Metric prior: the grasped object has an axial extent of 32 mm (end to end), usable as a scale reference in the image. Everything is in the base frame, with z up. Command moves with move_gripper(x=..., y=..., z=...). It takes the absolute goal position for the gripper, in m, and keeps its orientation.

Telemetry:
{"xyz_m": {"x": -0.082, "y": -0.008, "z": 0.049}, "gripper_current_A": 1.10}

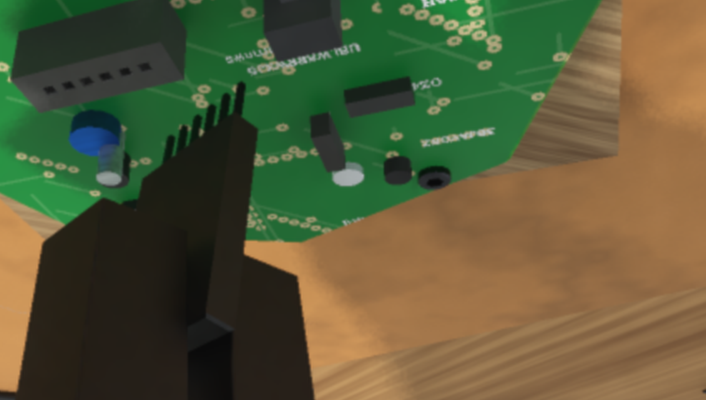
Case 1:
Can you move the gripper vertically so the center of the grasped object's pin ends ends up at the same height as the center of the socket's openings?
move_gripper(x=-0.082, y=-0.008, z=0.046)
